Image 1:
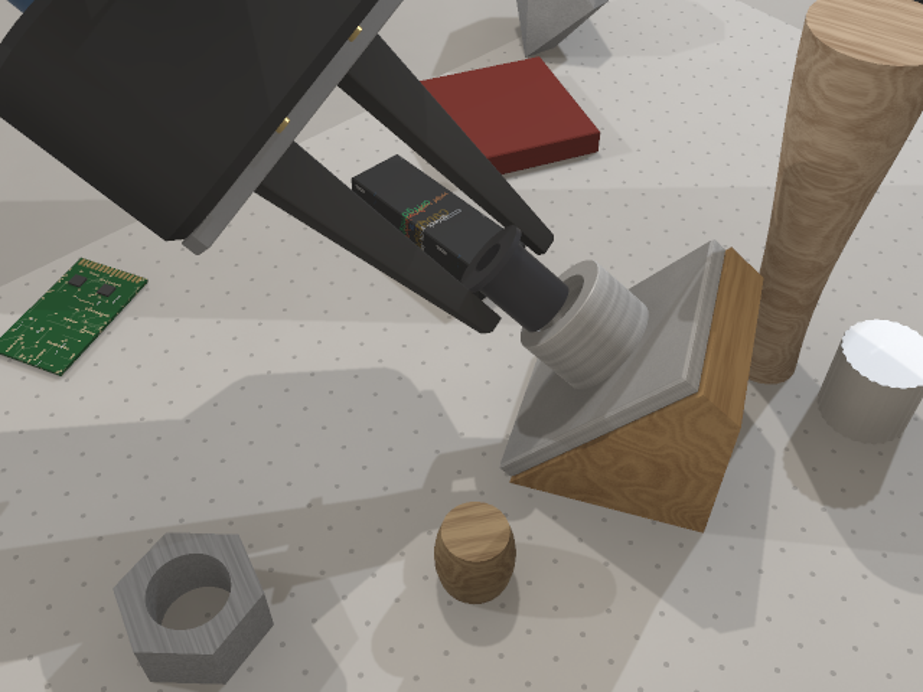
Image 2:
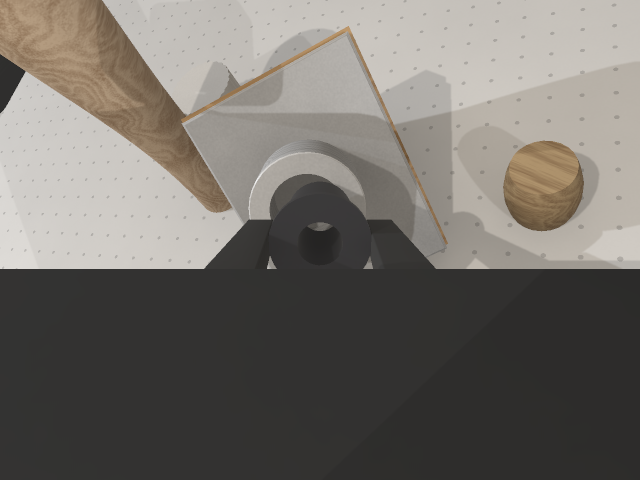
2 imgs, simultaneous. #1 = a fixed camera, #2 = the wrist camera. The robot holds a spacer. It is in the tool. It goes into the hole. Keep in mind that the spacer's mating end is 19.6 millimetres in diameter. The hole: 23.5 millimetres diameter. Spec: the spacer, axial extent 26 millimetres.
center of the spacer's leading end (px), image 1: (547,308)
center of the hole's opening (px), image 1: (558,302)
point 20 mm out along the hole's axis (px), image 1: (513,264)
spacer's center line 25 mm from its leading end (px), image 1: (491,260)
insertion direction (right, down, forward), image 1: [0.74, 0.60, 0.32]
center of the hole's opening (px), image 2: (307,211)
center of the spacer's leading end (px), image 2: (320,212)
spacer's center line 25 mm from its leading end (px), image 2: (320,242)
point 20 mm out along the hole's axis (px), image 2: (305,233)
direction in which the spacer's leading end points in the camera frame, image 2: [0.00, -0.35, 0.94]
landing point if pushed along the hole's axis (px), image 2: (320,210)
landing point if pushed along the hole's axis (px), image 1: (551,312)
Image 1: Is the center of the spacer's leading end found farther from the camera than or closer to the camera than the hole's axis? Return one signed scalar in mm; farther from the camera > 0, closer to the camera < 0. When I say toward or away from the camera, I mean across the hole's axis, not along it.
-1.4
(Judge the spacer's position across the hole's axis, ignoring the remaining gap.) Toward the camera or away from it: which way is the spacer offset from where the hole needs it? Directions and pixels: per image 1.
Toward
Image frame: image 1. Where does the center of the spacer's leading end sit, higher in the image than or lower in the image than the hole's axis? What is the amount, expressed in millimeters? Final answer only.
lower, 3.6 mm
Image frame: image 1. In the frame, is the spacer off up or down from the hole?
down
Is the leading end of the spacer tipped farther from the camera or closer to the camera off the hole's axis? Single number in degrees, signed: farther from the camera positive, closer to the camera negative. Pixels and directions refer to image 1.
0.0
